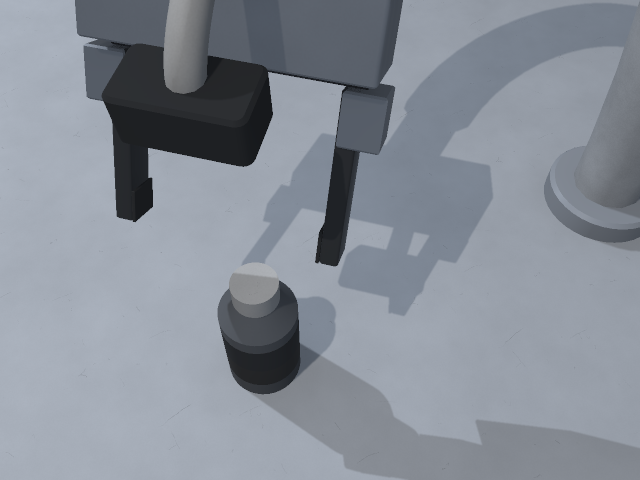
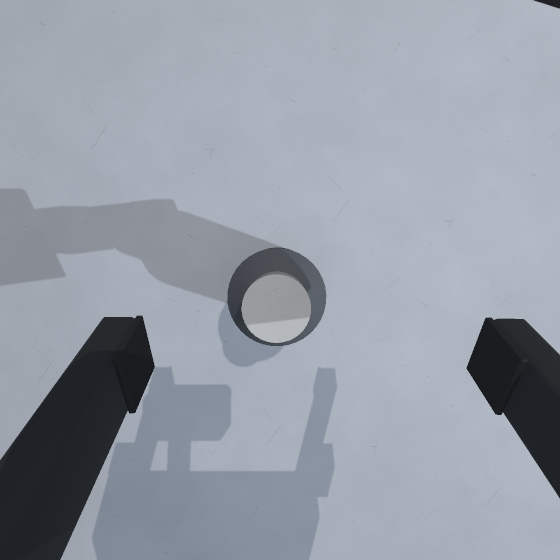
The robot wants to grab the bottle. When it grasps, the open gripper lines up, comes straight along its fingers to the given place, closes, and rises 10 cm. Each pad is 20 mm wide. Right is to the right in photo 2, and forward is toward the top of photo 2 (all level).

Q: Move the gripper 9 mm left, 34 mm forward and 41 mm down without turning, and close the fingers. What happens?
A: The fingers miss it, and close on air.

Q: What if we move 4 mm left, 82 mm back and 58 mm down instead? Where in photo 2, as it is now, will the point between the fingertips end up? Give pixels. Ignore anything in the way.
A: [291, 476]

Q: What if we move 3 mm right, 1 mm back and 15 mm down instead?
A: [317, 333]
